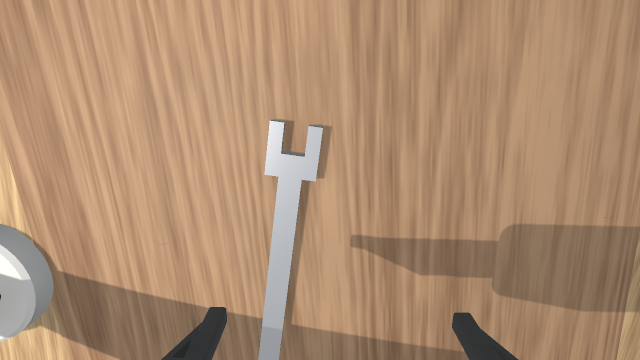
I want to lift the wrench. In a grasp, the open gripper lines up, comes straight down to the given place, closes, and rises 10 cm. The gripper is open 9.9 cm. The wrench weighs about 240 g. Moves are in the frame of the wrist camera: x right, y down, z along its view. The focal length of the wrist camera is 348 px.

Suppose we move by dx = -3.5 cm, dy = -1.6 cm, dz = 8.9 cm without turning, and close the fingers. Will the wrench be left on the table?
Yes

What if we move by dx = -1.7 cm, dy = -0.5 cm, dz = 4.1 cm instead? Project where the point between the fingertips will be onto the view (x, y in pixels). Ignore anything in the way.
(305, 279)
